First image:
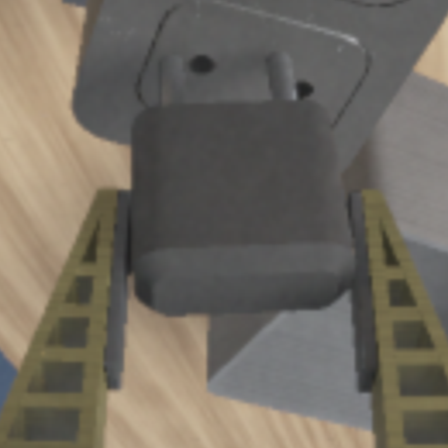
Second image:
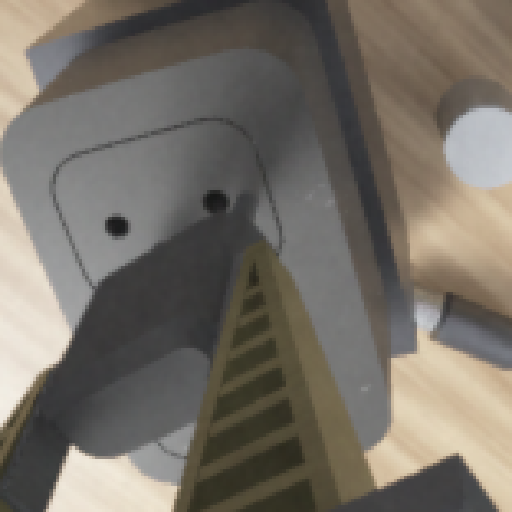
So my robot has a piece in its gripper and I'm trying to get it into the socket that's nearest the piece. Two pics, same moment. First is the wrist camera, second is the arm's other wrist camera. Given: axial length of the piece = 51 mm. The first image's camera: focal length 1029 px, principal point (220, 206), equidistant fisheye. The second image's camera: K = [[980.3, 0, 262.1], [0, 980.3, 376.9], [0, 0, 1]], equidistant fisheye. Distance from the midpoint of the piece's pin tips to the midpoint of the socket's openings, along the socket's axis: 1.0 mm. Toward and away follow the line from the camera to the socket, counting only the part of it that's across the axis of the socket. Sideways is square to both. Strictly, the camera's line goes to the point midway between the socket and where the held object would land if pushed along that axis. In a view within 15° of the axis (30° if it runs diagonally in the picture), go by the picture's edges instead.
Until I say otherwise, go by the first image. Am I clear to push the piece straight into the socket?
No. Swing the piece's rear end 4° to the left and 2° away from the viewer, pivoting on its tip. Roll it 18° clockwise, as seen from its rear end. Move the piece 5 mm to the right and 5 mm away from the viewer. Then guide it straight in.

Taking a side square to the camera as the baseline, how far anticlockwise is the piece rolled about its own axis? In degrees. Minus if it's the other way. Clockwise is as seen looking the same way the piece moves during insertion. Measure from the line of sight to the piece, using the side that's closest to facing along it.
-4
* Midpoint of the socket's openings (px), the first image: (251, 77)
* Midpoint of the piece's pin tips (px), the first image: (224, 59)
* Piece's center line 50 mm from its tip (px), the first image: (245, 291)
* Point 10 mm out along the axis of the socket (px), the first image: (251, 118)
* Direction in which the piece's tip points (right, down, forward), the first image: [-0.06, -0.76, 0.64]
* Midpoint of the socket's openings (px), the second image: (165, 214)
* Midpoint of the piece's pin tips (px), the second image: (204, 226)
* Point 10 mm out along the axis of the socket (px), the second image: (155, 238)
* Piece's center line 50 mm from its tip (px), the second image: (139, 403)
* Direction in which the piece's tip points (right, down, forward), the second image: [0.13, -0.61, 0.78]
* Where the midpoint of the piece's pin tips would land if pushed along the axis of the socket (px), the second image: (205, 223)
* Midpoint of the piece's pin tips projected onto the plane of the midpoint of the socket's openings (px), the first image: (224, 55)
